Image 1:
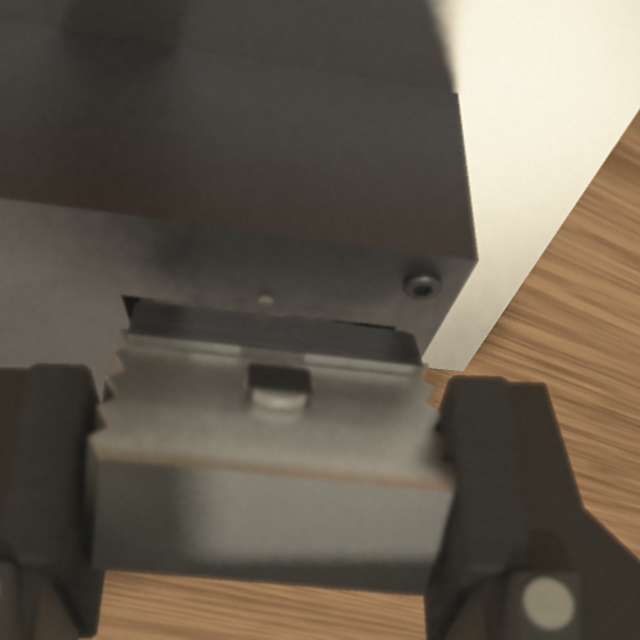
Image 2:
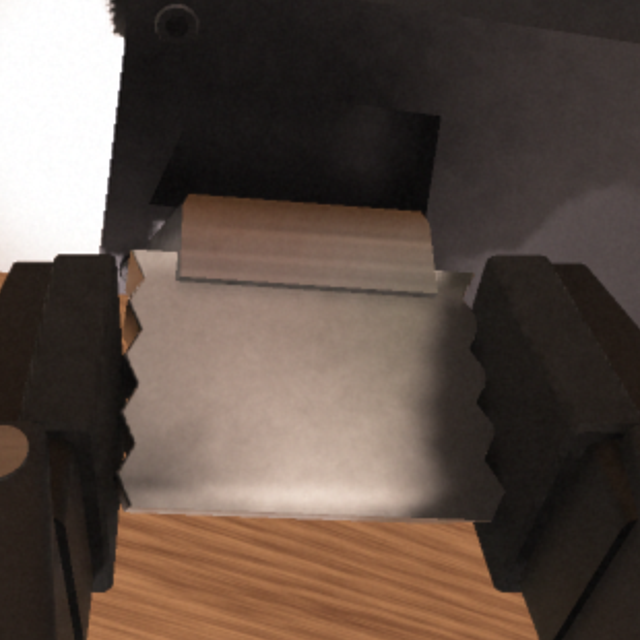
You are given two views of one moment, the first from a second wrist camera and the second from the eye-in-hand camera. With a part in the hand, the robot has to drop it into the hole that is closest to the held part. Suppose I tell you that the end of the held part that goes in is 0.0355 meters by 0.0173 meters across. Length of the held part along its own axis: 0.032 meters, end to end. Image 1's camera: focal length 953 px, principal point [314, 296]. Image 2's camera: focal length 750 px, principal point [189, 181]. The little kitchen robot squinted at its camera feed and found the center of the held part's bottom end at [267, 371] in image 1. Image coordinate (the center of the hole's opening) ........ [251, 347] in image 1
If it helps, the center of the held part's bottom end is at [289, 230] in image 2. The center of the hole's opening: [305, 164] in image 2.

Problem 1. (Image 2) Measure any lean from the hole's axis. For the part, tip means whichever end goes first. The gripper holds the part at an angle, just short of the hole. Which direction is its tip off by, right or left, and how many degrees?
Right, 8 degrees
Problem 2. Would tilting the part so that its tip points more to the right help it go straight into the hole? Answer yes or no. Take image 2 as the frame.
no
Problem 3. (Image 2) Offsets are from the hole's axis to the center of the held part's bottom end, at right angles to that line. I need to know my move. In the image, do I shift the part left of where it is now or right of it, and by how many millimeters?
Right of it, 4 mm
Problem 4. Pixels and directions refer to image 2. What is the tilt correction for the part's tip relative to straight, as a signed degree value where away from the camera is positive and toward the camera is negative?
+28°
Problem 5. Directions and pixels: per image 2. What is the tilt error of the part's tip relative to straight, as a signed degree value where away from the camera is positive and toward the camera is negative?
-28°
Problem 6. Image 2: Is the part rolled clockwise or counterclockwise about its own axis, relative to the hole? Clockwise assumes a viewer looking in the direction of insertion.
Counterclockwise
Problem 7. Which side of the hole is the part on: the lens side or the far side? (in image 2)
the far side
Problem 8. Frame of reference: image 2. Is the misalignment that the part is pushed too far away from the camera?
Yes
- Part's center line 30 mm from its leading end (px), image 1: [270, 520]
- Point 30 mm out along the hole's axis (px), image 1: [242, 556]
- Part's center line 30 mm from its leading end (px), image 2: [297, 498]
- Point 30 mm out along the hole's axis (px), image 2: [347, 345]
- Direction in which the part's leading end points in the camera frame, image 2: [0.03, -0.90, 0.44]
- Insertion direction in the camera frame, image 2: [0.00, -0.58, 0.82]
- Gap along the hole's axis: 7 mm
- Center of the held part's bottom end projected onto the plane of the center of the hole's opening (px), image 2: [283, 197]
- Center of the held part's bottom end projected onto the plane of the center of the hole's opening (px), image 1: [269, 327]
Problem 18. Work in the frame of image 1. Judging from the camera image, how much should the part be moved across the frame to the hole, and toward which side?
2 mm toward the left
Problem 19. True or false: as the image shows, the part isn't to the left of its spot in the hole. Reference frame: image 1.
True
